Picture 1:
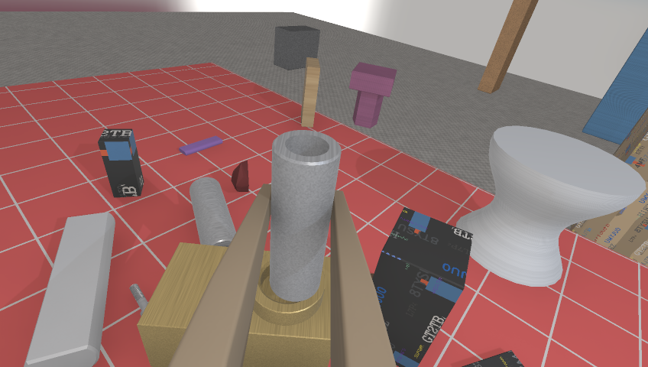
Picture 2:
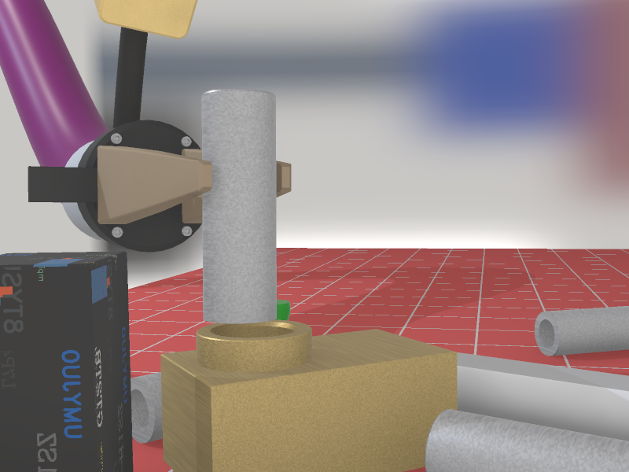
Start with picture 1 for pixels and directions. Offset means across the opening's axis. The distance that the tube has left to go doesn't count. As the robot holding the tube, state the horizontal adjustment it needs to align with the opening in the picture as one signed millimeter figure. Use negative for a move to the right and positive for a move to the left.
+4.0 mm
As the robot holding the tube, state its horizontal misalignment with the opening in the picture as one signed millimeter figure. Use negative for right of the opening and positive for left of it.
-4.0 mm
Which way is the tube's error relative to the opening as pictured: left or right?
Right
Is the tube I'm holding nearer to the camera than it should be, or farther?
It's nearer than it should be.
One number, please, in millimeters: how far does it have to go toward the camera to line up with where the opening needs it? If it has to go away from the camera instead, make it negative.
-3.3 mm
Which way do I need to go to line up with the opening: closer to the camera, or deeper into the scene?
Deeper into the scene.
